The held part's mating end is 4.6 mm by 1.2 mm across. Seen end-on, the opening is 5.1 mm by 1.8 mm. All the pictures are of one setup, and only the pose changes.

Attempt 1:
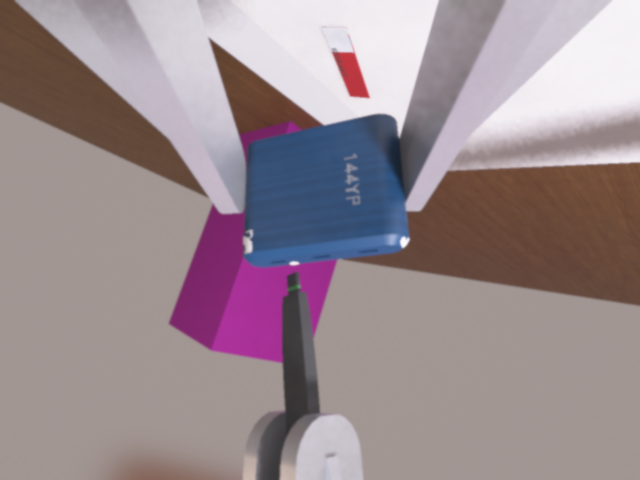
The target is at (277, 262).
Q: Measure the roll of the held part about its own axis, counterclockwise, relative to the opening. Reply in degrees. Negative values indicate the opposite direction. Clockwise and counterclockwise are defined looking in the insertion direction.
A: +29
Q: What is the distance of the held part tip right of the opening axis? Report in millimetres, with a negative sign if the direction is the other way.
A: +4.1
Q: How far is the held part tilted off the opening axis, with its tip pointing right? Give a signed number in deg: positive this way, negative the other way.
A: -4
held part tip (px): (292, 274)
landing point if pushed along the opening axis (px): (292, 263)
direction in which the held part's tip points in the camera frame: [-0.09, -0.93, 0.34]

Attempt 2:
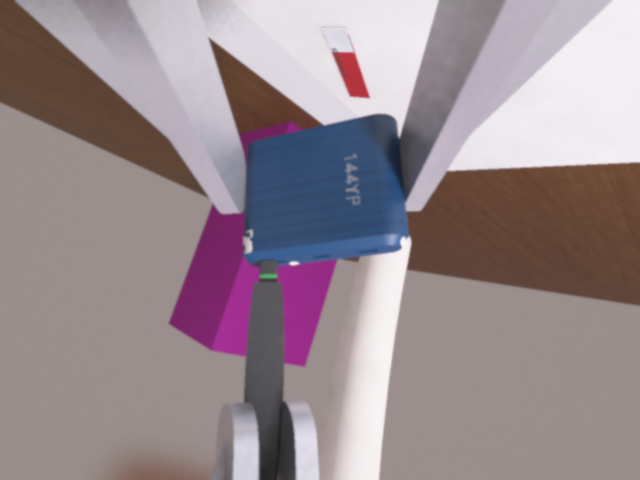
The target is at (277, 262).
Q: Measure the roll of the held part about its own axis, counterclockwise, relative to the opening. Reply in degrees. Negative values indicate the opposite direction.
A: -12
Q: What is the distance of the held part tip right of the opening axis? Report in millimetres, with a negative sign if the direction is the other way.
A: -2.2
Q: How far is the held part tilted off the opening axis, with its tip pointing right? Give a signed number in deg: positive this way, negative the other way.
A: +1
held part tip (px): (268, 261)
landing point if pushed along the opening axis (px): (268, 260)
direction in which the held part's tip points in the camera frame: [0.01, -0.98, 0.22]

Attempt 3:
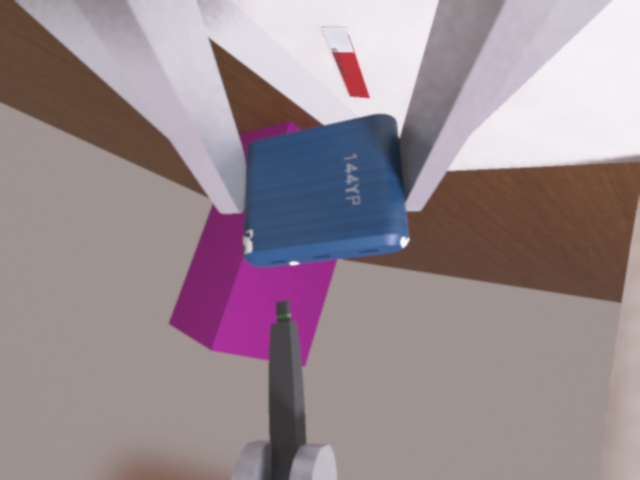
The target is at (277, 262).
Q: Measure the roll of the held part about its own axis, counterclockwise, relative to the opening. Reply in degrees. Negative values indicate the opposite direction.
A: +20
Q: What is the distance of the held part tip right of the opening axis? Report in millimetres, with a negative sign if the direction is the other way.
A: +1.6
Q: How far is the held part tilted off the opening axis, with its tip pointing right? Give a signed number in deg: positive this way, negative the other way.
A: -2
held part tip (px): (282, 301)
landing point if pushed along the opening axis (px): (283, 265)
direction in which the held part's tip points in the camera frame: [-0.06, -0.96, 0.28]

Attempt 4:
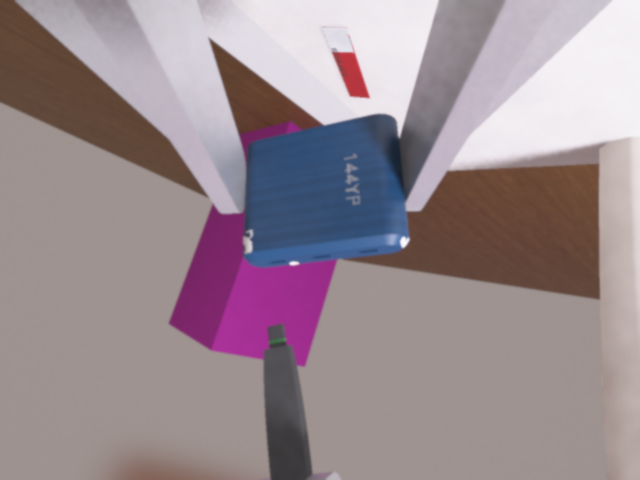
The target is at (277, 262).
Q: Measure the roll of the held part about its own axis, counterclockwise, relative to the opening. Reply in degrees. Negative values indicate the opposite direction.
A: 0
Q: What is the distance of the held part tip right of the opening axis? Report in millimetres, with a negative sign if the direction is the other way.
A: -0.2
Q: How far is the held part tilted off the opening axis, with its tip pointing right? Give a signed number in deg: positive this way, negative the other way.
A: -7
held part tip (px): (275, 325)
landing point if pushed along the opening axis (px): (276, 263)
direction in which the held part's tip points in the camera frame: [-0.15, -0.92, 0.36]

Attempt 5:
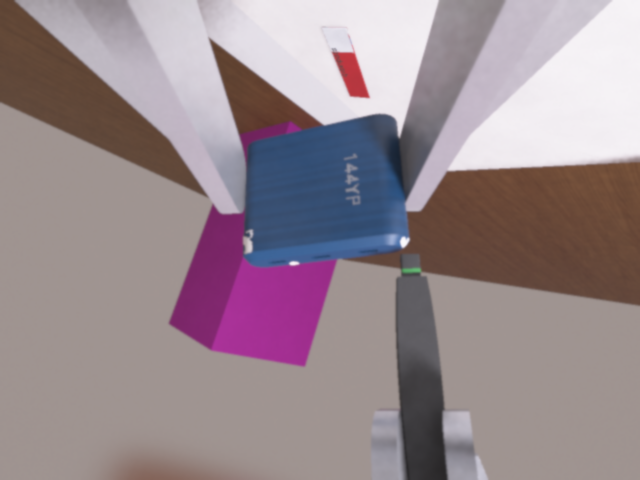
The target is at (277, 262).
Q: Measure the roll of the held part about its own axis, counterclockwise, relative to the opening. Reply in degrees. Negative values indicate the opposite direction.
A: -16
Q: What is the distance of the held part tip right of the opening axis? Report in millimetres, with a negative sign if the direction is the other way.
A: +33.0
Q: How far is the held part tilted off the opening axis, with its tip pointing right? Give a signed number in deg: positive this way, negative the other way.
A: +1
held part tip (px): (409, 254)
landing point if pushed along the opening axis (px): (408, 247)
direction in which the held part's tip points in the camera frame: [-0.01, -0.95, 0.31]
